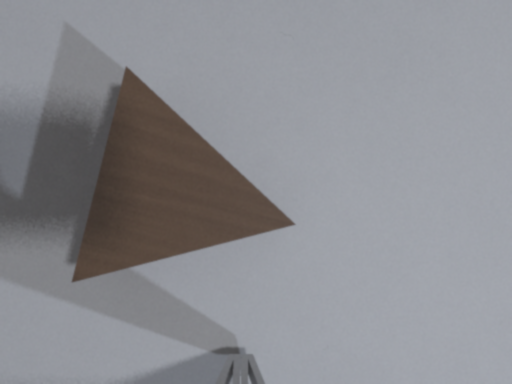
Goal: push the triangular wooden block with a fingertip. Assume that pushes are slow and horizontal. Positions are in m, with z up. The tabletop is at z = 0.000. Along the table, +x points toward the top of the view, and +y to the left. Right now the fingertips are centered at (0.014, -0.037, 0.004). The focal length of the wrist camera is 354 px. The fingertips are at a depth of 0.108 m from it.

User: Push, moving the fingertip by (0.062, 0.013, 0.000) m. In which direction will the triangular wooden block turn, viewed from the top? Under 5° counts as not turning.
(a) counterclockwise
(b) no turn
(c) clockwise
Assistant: a

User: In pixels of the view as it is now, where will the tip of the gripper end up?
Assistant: (198, 159)

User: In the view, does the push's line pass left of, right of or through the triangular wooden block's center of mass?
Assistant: Right of it
